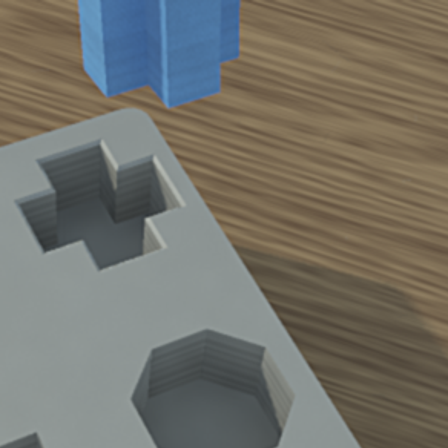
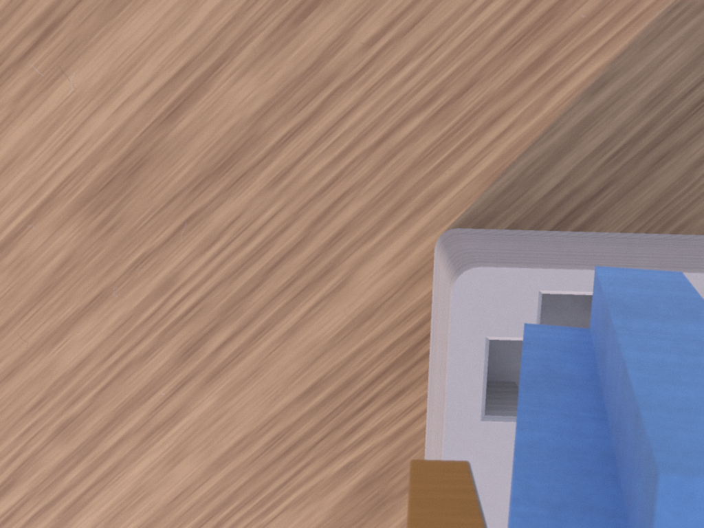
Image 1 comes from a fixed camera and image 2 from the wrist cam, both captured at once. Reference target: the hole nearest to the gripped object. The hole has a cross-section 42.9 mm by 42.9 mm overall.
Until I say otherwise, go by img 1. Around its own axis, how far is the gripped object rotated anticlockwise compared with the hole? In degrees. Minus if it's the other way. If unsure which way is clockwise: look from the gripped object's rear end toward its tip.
0
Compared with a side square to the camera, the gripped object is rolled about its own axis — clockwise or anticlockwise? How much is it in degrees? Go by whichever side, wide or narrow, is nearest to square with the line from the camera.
25 degrees anticlockwise
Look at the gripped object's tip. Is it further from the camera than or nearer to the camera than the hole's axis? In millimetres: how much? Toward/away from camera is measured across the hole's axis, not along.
11.3 mm further
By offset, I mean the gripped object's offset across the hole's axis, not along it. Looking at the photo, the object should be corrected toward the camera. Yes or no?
Yes
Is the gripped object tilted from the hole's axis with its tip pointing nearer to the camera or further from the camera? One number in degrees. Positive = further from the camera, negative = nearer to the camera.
-11
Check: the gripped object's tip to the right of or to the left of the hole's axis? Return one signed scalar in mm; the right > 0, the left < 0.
15.3
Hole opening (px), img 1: [100, 202]
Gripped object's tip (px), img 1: [161, 63]
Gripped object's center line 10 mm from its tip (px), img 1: [160, 29]
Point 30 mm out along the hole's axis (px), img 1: [101, 129]
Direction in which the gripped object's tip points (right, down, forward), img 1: [0.03, 0.69, 0.72]
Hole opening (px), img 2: [576, 382]
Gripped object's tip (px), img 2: [627, 370]
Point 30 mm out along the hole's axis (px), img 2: [613, 434]
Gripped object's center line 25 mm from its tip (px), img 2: [644, 422]
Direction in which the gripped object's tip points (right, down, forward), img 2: [0.22, -0.20, 0.96]
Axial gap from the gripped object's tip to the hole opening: 44.2 mm
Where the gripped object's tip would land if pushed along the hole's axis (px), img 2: [569, 306]
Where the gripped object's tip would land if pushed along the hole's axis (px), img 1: [154, 175]
